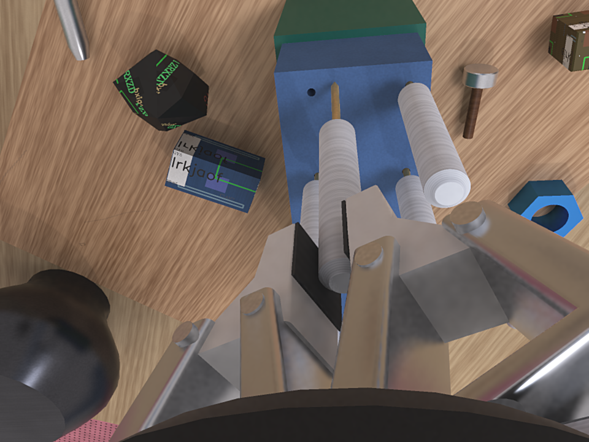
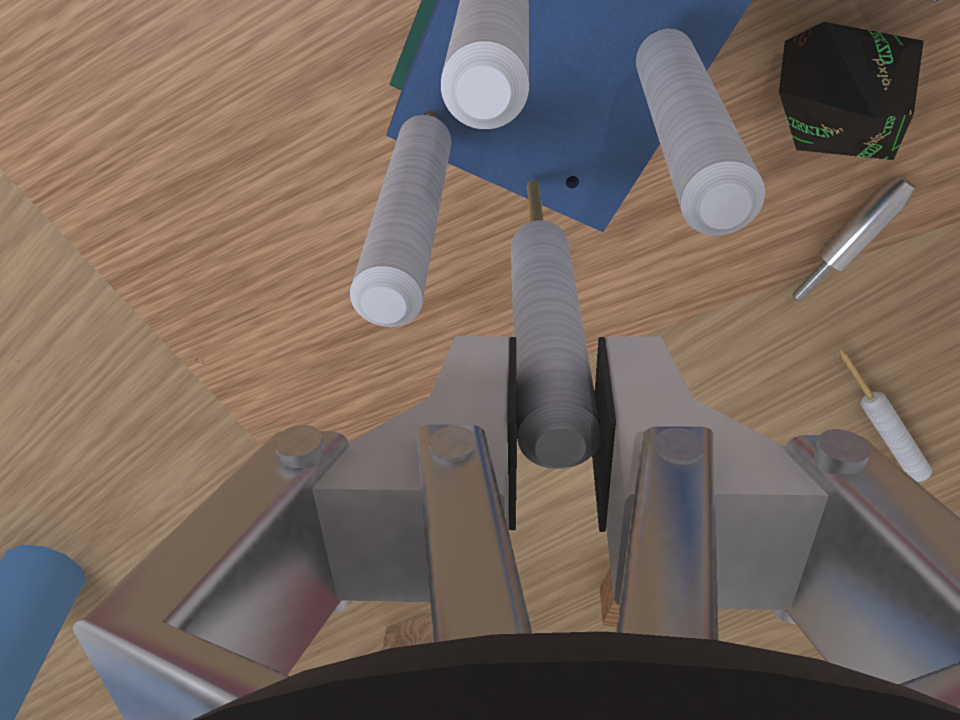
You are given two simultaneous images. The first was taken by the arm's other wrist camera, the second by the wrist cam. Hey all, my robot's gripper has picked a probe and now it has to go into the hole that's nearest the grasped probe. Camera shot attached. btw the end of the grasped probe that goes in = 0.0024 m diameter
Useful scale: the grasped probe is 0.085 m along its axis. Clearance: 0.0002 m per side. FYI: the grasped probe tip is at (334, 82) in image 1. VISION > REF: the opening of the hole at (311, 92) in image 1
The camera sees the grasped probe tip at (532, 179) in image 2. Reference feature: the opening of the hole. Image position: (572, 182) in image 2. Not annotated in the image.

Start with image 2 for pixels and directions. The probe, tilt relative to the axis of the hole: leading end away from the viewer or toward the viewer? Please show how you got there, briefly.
If it were straight, the probe would be seen about 26° from end-on
It's seen about 21° from end-on
Its tail end leans 26 - 21 = 5° toward the viewer, so its leading end points away from the viewer
Answer: Away
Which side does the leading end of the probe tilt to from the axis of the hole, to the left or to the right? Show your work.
Leading end at (532, 179)
50 mm back along its center line: (544, 298)
If it were straight, that would be at (533, 324)
The difference has a component of 12.8 px to the right
At about 6.56 px/mm, that's 12.8 / 6.56 = 2.0 mm
Its tail end leans asin(2.0 / 50) = 2° that way, so its leading end points to the left
Answer: Left
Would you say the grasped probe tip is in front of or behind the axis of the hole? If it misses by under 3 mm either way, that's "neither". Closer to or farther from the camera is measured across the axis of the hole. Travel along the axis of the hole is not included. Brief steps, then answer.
Image 2: leading end at (532, 179), hole at (572, 182)
Image 1: leading end at (334, 82), hole at (311, 92)
Let g be the gap along the axis, d the offset away from image 2's camera, and s the offset to the right in image 2
s ≈ -8.1 mm
In image 2 it looks -1.6 mm out along the axis: 0.44 g + 0.89 d + 0.05 s = -1.6
In image 1 it looks -3.8 mm out along the axis: 0.36 g - 0.71 d + 0.6 s = -3.8
Solving: g = 0.2 mm, d = -1.4 mm
Answer: neither
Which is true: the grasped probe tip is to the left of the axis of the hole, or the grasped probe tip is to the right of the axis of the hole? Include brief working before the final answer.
Leading end at (532, 179), hole at (572, 182)
Gap along the axis ≈ 0.2 mm
Pushed straight in, it lands at (532, 178)
Its miss has a component of 39.8 px to the left
Scale that way ≈ 4.93 px/mm
Offset = 39.8 / 4.93 = 8.1 mm
Answer: Left
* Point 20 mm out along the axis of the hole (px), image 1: (308, 117)
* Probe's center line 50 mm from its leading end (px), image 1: (338, 173)
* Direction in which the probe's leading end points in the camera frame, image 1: [0.04, -0.66, 0.75]
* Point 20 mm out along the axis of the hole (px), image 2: (577, 231)
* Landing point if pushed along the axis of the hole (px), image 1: (334, 82)
